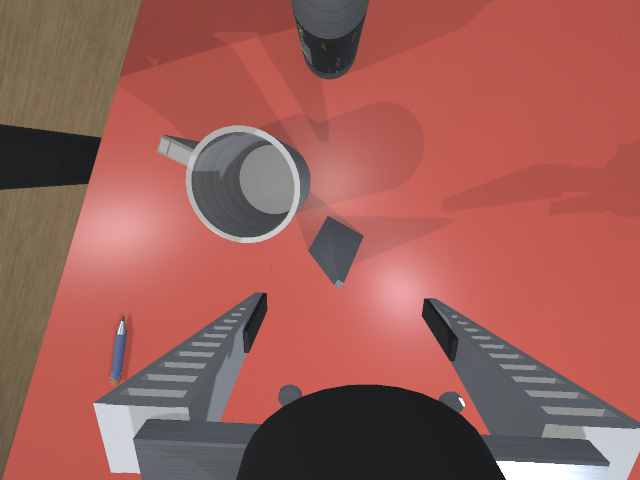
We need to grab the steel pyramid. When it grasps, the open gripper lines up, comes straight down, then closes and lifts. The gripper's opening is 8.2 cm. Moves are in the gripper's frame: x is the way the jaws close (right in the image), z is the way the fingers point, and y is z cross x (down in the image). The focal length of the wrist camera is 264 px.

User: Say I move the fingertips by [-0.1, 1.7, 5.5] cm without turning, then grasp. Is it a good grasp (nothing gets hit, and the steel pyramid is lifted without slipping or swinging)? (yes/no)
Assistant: no

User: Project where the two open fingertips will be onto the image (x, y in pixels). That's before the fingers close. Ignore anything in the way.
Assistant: [283, 286] and [393, 290]
